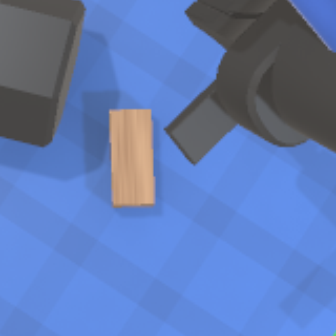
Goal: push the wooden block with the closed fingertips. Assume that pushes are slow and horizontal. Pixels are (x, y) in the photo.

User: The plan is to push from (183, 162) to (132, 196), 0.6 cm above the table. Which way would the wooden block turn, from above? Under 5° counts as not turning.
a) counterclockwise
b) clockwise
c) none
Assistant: b
